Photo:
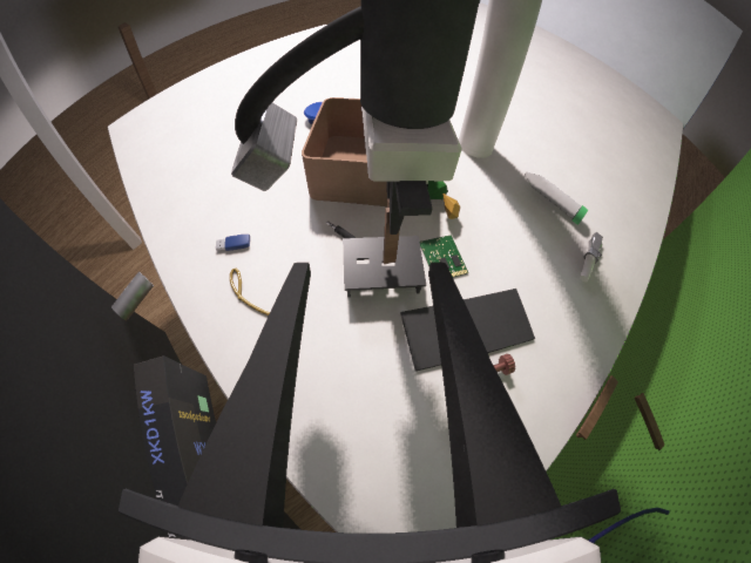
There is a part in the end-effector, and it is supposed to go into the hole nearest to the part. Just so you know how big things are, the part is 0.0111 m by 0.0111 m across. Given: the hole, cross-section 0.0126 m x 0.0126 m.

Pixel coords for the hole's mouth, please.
[388, 259]

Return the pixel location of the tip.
[388, 258]

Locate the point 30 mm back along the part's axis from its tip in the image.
[389, 240]

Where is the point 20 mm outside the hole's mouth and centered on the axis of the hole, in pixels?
[389, 248]

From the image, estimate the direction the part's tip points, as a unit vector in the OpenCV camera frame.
[0.01, 0.42, 0.91]

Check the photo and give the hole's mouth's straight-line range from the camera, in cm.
29.9 cm

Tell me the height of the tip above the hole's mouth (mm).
11.9 mm

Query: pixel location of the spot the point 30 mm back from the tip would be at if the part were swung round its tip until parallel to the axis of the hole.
[390, 239]

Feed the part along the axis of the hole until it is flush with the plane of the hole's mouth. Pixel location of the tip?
[387, 264]

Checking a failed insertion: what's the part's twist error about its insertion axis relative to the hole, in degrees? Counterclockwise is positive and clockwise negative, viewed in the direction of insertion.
11°

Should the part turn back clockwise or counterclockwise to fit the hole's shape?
clockwise

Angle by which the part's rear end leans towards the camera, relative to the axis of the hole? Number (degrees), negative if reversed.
2

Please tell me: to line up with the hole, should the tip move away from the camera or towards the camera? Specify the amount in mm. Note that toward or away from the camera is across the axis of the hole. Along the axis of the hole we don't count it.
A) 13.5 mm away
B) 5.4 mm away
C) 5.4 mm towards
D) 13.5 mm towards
B

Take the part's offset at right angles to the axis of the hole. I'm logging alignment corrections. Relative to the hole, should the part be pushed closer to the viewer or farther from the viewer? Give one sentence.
It should be pushed farther from the viewer.
